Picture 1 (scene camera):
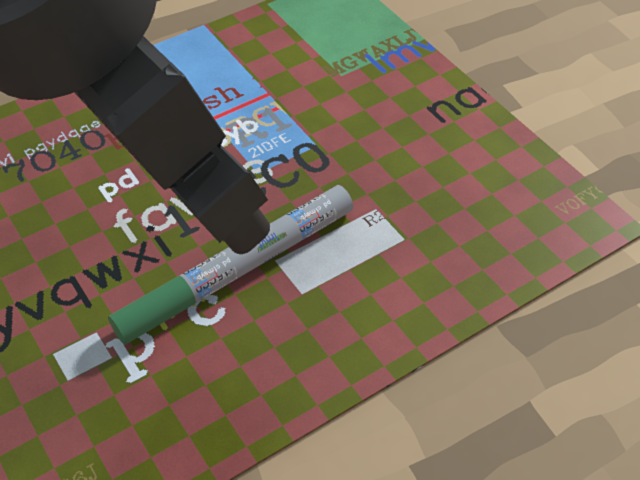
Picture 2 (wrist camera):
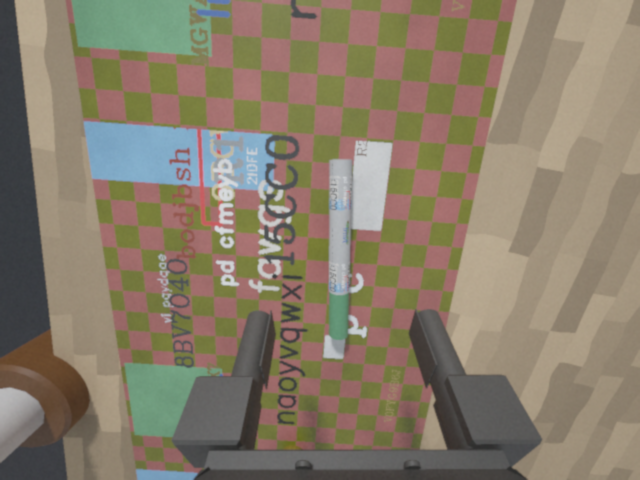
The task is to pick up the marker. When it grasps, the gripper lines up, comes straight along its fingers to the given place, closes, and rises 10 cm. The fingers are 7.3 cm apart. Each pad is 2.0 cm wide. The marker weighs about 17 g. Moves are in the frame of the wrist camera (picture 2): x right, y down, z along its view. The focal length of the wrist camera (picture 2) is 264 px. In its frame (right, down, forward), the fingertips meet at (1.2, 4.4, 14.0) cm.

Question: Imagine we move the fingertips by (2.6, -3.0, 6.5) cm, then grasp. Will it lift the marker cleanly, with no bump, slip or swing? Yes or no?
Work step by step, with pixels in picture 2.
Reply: Open fingertips: (321, 257) and (415, 256)
Their height above the table: 0.7 cm
Way in: clear.
The fingers overlap it by 1.4 cm from their tips.
Width at the pads: 1.6 cm
Once gripped, the pads press on it head-on.
Weight: about 17 g
Center of mass: (339, 255)
The pads can hold that.
Answer: Yes

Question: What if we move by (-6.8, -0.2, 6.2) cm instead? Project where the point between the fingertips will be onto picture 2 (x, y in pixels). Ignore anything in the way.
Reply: (247, 293)

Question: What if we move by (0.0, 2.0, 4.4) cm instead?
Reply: (337, 330)

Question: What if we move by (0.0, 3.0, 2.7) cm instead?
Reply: (338, 355)

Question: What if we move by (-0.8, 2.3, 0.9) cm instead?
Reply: (327, 357)

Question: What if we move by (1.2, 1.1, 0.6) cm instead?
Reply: (364, 338)

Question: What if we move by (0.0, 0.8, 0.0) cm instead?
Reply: (342, 337)

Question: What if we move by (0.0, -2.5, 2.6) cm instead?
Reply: (339, 269)

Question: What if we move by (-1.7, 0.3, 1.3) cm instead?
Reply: (311, 320)
